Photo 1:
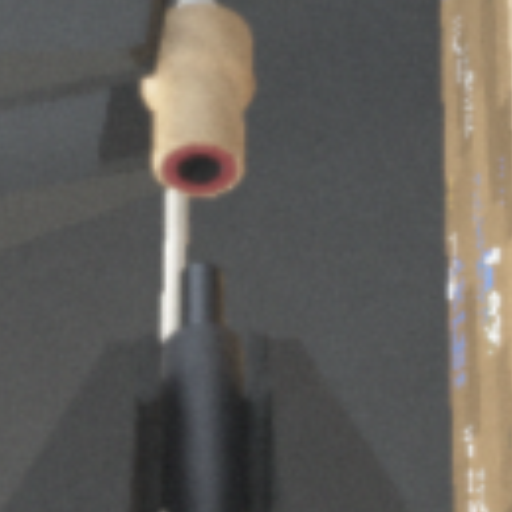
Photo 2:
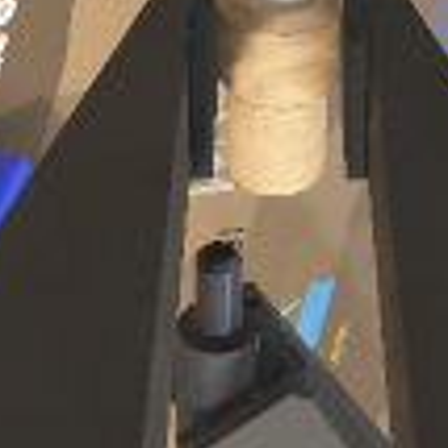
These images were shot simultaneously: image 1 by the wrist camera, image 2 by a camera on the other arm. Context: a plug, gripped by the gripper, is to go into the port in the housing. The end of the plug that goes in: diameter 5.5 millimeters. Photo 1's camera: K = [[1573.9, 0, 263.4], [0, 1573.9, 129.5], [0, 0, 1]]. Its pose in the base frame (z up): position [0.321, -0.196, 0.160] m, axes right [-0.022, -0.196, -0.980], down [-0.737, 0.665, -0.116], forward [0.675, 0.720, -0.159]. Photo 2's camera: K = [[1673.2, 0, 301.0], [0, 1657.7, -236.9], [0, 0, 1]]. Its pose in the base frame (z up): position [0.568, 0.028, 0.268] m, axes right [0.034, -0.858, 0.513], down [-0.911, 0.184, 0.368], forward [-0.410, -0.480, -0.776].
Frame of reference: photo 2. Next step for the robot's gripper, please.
Move the plug 5.9 mm right and 2.2 mm away from the camera. Then guide it straight in.
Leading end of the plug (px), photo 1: [201, 271]
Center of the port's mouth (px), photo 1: [199, 169]
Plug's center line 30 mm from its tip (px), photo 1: [205, 491]
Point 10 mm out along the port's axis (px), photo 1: [200, 232]
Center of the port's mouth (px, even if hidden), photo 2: [273, 165]
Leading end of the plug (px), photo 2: [218, 252]
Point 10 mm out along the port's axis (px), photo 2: [270, 234]
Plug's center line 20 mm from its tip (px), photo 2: [216, 381]
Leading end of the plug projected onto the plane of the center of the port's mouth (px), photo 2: [220, 176]
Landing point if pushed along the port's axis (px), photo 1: [200, 202]
